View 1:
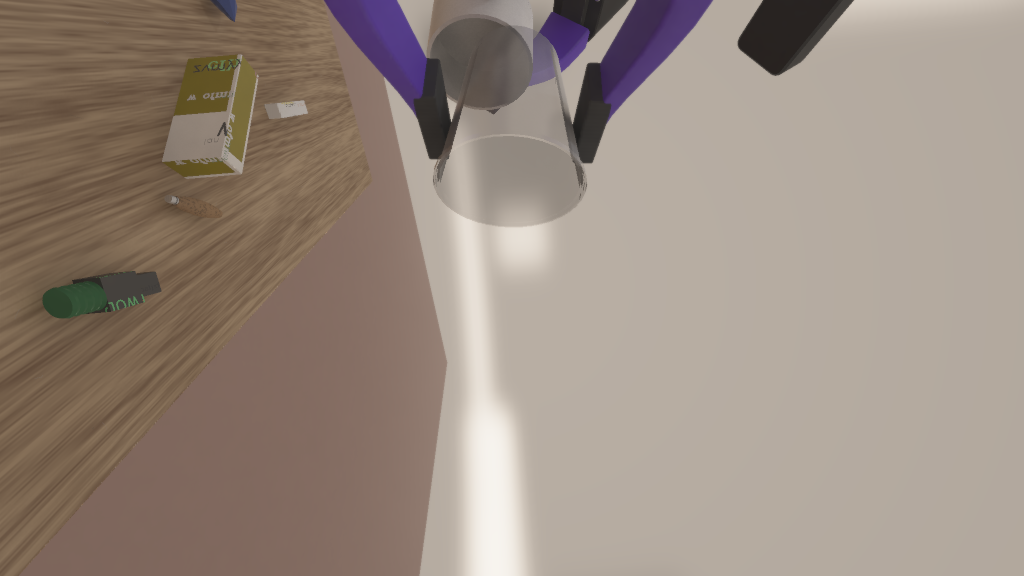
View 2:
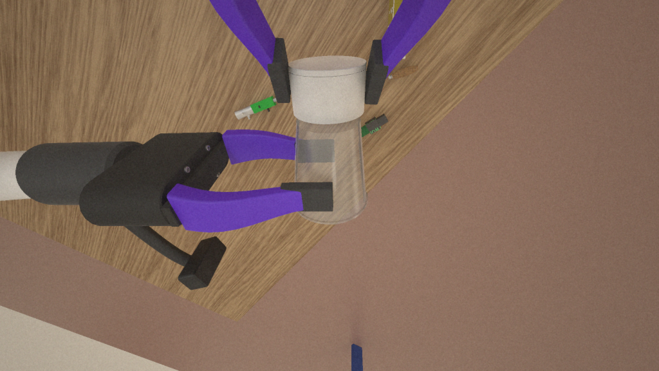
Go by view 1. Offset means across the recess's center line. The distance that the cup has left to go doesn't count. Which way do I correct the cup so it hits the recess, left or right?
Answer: left
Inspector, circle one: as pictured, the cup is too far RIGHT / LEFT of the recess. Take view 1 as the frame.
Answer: Right
